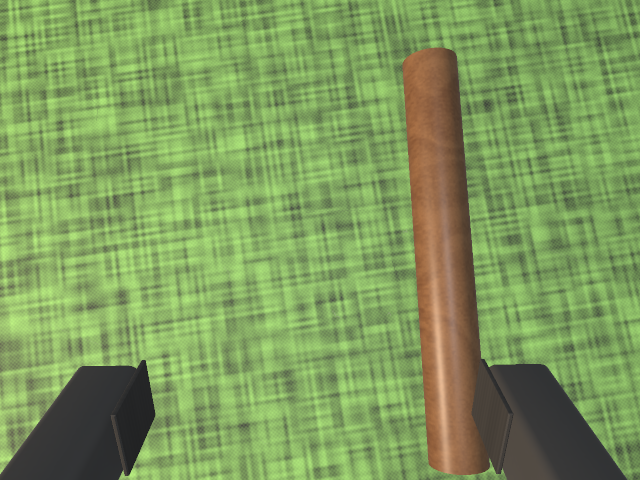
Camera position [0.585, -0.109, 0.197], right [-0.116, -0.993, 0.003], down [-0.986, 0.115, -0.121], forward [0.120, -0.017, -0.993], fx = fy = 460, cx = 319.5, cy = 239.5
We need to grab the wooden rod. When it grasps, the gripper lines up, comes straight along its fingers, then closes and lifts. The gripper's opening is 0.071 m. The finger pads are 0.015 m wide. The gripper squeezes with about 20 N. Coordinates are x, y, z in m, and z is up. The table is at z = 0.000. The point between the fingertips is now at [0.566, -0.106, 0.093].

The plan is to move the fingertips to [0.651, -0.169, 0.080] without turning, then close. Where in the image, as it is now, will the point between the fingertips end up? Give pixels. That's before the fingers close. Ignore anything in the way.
[509, 27]

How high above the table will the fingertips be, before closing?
0.080 m

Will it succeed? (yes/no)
no
